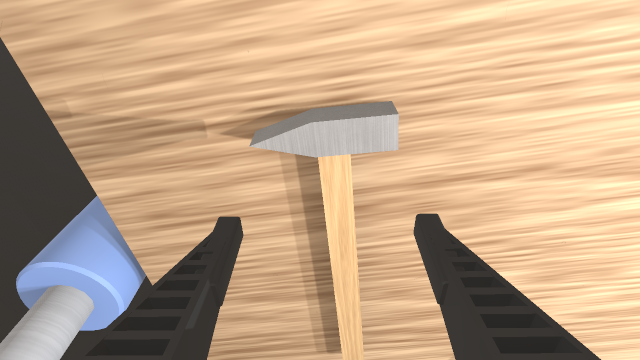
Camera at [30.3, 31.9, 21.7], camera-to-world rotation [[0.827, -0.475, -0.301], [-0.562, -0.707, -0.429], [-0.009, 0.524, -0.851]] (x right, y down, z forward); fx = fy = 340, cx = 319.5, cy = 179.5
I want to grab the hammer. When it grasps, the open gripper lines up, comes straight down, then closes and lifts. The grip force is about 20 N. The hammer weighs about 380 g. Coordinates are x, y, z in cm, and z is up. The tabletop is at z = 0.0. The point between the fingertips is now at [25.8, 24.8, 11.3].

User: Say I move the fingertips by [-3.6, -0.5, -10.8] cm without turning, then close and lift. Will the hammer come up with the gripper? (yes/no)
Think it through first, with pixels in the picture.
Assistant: Open fingertips: [239, 154] and [334, 152]
Their height above the table: 0.6 cm
Way in: a finger hits the hammer at [346, 154].
Answer: no

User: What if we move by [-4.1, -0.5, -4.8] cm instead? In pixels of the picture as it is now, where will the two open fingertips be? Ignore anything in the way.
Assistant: [208, 208] and [329, 207]

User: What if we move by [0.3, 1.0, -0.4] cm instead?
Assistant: [232, 199] and [406, 197]

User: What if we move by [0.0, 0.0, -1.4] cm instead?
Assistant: [248, 205] and [406, 203]

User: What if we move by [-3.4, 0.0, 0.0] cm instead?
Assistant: [180, 260] and [339, 258]

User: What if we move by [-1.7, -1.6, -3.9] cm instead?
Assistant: [253, 211] and [381, 210]

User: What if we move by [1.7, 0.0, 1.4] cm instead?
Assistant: [270, 231] and [468, 229]

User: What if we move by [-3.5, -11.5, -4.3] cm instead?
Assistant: [328, 318] and [427, 317]

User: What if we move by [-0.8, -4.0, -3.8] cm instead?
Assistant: [293, 236] and [417, 234]
